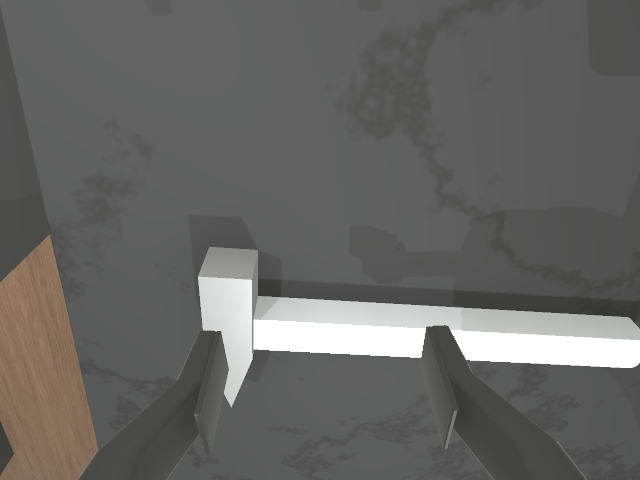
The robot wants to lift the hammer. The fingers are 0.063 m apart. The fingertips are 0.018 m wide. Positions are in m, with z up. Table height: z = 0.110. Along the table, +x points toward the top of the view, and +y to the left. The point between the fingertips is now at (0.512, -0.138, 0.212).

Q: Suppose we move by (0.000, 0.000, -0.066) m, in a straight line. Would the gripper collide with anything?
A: No.

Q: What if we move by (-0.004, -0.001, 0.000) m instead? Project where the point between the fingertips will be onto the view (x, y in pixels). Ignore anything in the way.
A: (326, 356)

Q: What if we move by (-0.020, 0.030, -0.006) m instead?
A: (240, 374)
